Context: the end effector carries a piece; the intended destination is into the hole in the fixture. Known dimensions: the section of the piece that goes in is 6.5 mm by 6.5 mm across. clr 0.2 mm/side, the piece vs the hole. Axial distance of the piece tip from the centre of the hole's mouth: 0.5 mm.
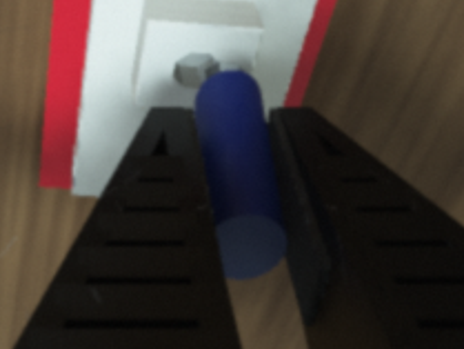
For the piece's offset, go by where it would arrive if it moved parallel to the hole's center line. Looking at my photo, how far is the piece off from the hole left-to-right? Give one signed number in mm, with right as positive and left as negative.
+3.9 mm
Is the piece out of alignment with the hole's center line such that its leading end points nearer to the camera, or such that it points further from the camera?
nearer
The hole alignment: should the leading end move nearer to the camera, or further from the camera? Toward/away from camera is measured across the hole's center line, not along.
nearer
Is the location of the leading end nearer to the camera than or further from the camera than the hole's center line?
further
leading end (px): (224, 77)
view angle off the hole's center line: 42 deg
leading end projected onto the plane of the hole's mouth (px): (224, 75)
